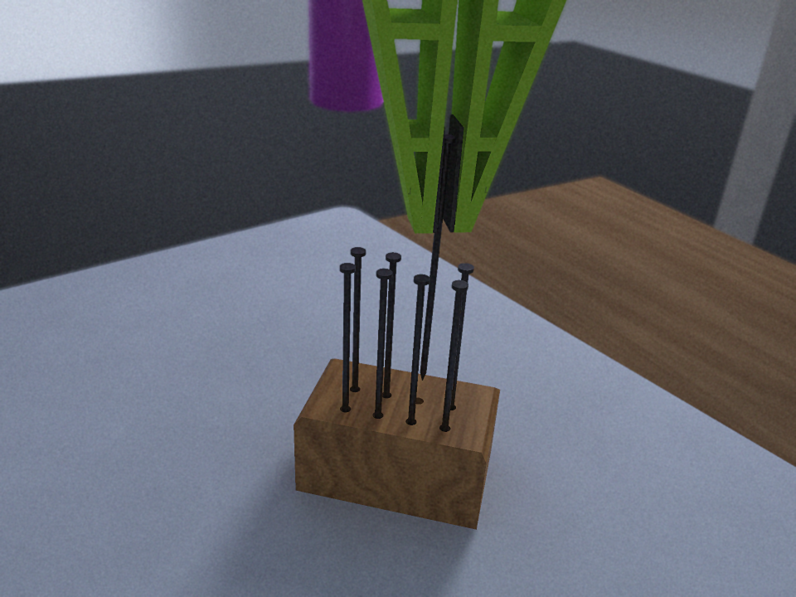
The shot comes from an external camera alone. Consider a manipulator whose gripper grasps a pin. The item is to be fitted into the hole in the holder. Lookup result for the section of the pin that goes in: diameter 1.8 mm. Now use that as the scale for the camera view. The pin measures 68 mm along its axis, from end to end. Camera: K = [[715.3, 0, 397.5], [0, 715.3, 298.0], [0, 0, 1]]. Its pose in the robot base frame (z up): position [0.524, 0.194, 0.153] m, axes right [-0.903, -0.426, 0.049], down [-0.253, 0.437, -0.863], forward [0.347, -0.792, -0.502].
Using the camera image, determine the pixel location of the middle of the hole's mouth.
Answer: [418, 401]
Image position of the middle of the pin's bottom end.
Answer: [422, 380]
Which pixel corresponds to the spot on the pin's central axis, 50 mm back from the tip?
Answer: [440, 210]
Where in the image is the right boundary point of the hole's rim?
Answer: [423, 401]
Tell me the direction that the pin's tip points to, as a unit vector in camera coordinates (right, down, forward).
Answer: [-0.07, 0.88, 0.48]
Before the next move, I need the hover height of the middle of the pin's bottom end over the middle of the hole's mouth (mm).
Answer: 9 mm
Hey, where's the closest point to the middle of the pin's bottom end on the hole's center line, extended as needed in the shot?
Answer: [420, 375]
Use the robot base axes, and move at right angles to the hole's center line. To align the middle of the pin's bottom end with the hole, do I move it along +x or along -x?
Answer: +x
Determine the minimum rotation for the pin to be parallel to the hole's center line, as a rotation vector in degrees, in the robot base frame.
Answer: [-2, 0, 0]
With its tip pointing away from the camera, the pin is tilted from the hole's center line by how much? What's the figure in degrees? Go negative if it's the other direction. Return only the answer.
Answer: -2
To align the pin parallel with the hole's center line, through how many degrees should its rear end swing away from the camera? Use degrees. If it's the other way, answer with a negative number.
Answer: -2
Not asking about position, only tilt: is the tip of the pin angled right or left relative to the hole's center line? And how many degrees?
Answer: left, 1°
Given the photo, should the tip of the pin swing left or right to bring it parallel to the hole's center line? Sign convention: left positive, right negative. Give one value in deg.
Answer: -1
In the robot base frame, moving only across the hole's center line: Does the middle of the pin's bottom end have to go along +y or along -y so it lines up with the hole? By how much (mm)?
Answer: -y, 2 mm
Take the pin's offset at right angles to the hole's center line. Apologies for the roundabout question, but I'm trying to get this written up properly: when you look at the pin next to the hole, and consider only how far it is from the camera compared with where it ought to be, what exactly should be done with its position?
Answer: Move it farther from the camera
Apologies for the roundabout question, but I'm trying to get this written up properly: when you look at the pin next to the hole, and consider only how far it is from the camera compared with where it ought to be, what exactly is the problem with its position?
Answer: It's too close to the camera
